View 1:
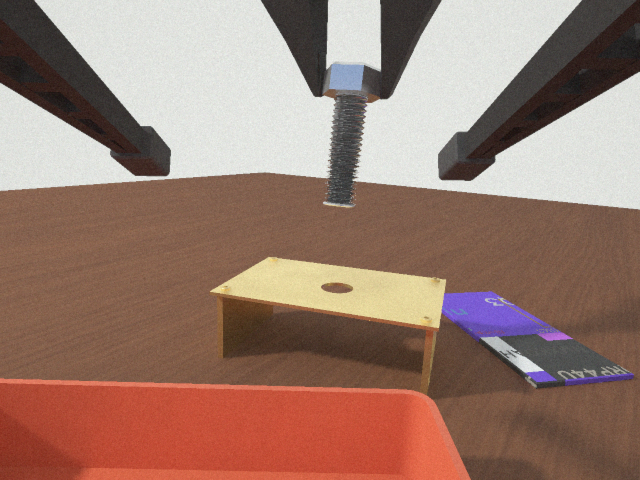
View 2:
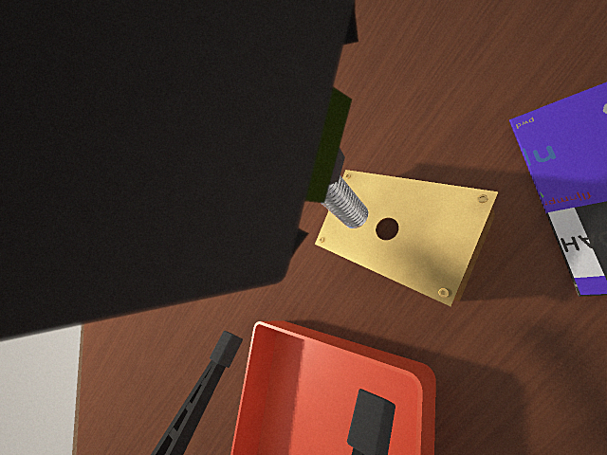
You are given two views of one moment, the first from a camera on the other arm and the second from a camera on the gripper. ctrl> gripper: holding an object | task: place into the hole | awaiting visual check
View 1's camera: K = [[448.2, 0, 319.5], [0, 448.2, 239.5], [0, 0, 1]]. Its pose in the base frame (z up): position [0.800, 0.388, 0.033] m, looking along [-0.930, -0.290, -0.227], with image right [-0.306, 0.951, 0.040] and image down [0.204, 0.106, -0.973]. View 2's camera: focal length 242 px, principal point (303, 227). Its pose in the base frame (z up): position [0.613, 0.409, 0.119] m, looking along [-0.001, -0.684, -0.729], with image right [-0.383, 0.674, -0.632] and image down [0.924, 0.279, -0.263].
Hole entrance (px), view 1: (337, 287)
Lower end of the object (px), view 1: (338, 206)
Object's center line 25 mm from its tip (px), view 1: (344, 152)
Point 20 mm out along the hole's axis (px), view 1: (339, 249)
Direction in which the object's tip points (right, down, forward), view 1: [-0.11, 0.99, 0.11]
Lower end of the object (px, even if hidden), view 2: (355, 216)
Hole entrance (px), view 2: (386, 228)
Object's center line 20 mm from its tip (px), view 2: (340, 200)
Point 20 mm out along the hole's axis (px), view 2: (375, 220)
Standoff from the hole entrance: 42.2 mm
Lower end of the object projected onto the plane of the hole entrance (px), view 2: (384, 234)
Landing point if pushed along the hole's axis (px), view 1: (334, 290)
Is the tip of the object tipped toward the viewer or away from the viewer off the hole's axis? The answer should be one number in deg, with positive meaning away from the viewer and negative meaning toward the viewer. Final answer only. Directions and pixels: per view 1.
-7
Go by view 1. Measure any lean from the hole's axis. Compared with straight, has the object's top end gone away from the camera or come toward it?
Away
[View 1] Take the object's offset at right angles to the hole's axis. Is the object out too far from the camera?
No
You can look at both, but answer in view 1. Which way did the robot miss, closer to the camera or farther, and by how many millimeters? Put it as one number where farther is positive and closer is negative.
-4.0 mm
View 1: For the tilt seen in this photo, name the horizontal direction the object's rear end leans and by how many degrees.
Right, 4°
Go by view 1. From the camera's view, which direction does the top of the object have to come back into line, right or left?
Left
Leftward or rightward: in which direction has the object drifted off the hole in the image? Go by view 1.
Leftward
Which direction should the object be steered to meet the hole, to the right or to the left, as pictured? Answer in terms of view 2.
It should be steered to the right.
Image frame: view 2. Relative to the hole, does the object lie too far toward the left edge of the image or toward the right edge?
It lies too far toward the left edge.
